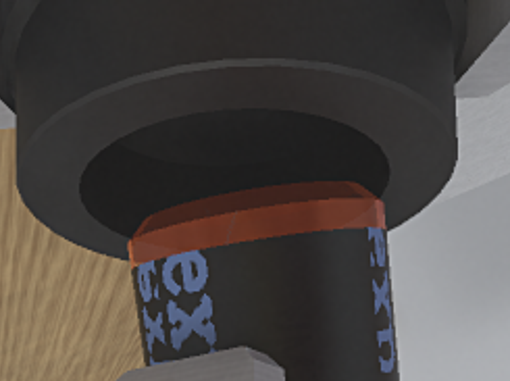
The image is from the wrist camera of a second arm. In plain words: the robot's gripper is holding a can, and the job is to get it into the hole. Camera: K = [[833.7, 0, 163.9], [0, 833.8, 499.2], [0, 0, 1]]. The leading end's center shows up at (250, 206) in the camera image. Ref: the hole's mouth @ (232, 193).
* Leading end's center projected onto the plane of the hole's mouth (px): (249, 174)
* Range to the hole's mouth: 9.8 cm
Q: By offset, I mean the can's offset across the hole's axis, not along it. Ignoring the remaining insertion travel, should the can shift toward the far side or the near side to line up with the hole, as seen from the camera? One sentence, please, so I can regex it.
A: It should shift toward the far side.
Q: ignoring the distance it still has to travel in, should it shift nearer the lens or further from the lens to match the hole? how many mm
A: further from the lens, 4 mm
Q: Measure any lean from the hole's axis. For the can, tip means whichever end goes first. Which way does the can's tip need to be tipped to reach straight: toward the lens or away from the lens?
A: Away from the lens, by 16°.
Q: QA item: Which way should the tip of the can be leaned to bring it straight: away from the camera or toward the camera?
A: The tip should be leaned 16° away from the camera.
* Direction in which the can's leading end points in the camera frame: [-0.14, -0.97, -0.18]
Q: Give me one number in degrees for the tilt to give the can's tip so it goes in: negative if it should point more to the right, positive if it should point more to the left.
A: -6°
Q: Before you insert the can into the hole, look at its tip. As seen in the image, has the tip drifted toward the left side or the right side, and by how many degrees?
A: The left side, 6 degrees
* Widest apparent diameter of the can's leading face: 220 px
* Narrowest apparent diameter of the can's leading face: 31 px
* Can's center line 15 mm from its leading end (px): (267, 351)
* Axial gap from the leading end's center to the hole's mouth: 3 mm
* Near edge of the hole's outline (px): (228, 109)
